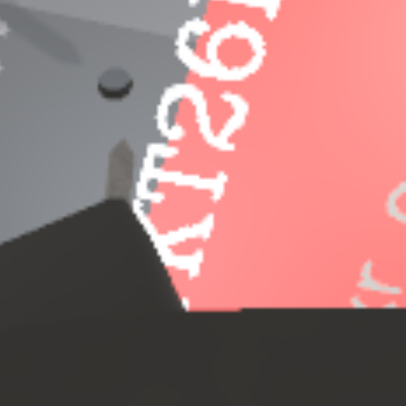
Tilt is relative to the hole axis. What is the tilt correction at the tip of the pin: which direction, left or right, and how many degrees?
Left, 5°
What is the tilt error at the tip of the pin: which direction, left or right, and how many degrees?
Right, 5°
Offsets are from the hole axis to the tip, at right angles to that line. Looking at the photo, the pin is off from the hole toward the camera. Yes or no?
No
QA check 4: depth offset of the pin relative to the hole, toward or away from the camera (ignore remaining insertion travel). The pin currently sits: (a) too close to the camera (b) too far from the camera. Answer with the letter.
b
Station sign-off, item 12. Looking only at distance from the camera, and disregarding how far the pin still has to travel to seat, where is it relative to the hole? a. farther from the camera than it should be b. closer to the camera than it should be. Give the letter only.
a
